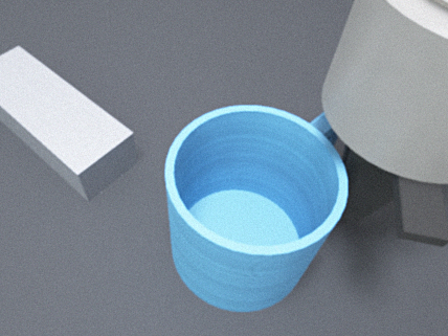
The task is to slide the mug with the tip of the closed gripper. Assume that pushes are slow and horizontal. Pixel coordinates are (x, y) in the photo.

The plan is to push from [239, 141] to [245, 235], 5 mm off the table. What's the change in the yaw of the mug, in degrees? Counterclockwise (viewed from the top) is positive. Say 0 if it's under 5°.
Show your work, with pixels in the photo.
In the photo, it goes mostly down.
The center of mass is at [251, 212]. Projected to the push's height, it's at [245, 234].
The push's line passes through the center of mass.
Pushing down, through the center of mass, slides it with almost no turn.
Answer: 0
